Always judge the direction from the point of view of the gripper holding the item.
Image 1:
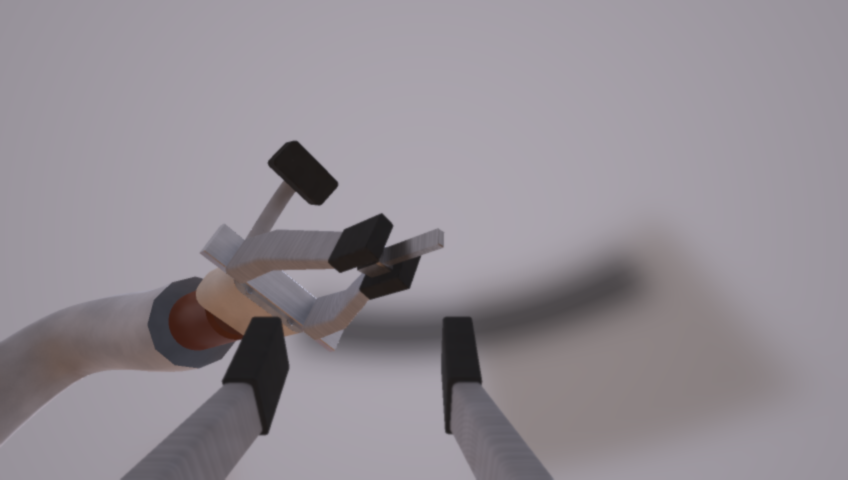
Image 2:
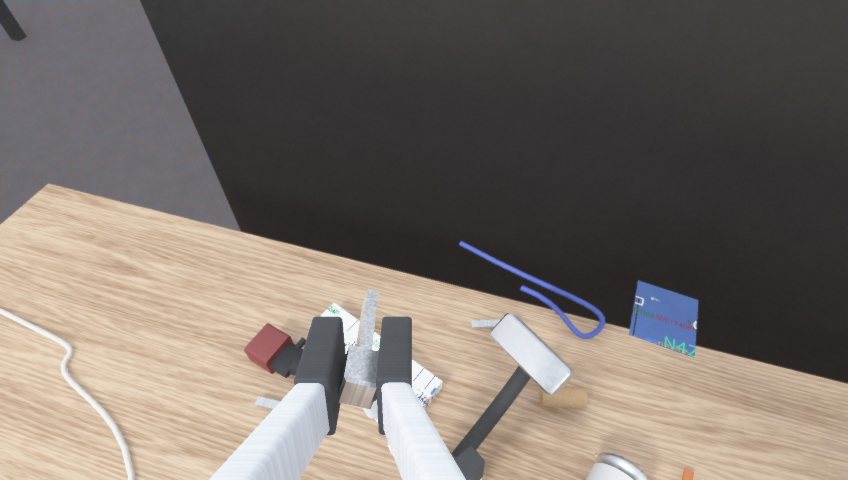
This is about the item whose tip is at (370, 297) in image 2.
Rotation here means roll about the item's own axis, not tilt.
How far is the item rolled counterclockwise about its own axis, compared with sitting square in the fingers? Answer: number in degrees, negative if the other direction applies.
-18
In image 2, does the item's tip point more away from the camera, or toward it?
Away
